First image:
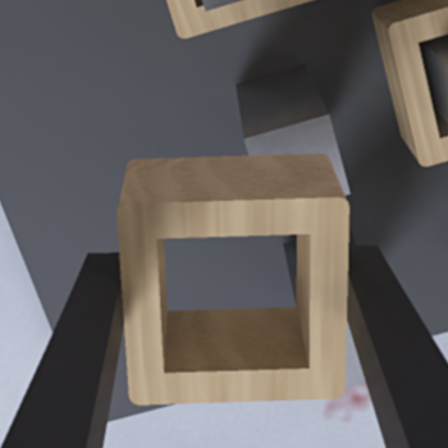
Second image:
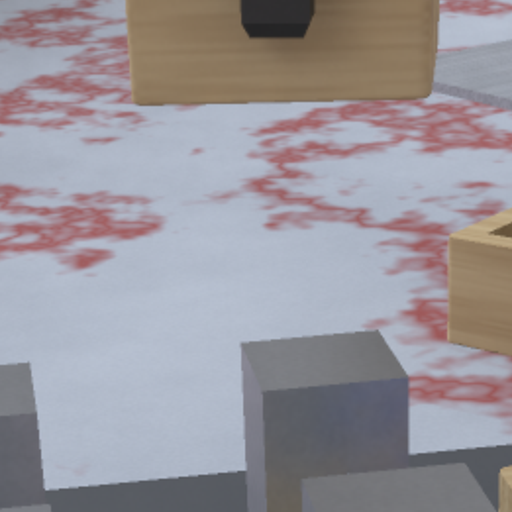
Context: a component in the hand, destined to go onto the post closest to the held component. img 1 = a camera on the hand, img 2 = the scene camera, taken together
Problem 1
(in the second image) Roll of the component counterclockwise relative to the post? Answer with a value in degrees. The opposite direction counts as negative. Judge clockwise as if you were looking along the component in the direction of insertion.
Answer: -15
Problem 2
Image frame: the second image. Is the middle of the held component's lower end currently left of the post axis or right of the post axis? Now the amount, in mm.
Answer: 2.4 mm left
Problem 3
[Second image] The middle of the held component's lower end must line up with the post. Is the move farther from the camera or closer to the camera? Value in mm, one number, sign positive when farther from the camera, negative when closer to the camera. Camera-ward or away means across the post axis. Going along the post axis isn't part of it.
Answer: -13.4
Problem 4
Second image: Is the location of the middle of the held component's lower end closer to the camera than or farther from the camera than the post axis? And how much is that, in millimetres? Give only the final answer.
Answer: 13.4 mm farther
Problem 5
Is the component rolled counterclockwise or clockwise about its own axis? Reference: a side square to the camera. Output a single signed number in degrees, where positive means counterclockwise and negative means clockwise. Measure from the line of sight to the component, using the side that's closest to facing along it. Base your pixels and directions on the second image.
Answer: -6
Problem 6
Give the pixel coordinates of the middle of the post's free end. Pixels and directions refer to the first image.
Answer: (297,166)
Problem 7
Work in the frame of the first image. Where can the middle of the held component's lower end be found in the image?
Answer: (230,249)
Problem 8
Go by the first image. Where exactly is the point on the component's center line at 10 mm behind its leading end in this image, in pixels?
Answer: (232,276)
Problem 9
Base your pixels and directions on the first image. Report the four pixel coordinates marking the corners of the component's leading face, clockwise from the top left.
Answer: (126,158), (330,152), (328,334), (137,340)
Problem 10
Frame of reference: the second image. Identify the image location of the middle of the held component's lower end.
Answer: (292,70)
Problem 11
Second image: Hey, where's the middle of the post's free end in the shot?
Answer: (322,359)
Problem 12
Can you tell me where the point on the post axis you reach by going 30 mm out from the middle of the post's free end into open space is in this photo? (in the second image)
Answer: (316,78)
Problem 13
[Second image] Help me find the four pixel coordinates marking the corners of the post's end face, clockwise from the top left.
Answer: (240,342), (378,329), (409,377), (262,391)
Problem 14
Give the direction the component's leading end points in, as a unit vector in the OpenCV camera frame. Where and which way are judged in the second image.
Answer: [0.05, 0.87, 0.48]
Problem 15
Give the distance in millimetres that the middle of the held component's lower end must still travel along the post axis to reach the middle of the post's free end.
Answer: 28.1 mm
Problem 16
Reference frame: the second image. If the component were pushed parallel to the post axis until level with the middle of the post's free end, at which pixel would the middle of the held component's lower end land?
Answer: (299,320)
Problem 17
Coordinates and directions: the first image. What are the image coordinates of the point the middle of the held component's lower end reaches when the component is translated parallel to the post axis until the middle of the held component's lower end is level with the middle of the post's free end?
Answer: (225,188)
